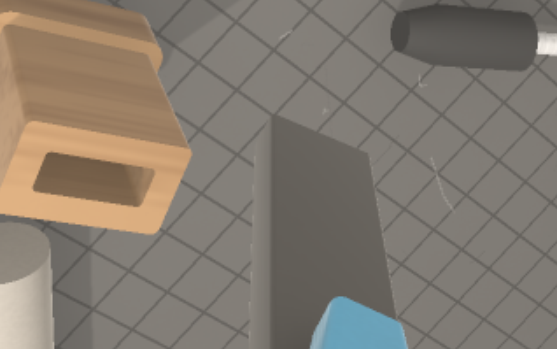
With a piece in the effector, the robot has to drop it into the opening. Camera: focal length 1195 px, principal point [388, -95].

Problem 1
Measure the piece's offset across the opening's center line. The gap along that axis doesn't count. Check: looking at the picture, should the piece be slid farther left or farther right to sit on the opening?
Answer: Farther left
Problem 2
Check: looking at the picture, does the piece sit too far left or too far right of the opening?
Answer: Too far right
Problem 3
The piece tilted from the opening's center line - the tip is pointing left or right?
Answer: Right
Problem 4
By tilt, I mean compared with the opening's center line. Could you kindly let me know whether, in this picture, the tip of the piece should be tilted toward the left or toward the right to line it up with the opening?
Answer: The tip should be tilted toward the left.
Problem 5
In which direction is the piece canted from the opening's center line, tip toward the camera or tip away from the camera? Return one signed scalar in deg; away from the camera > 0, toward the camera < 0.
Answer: +13
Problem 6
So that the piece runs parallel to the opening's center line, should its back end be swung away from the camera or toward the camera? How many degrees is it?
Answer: Away, 13°
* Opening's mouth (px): [95, 180]
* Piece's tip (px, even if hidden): [312, 150]
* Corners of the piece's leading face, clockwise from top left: [273, 115], [366, 154], [350, 184], [257, 145]
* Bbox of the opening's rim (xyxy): [30, 151, 157, 207]
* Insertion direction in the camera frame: [-0.38, -0.37, 0.85]
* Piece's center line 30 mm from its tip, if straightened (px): [398, 292]
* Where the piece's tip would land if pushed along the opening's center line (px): [298, 127]
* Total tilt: 19°
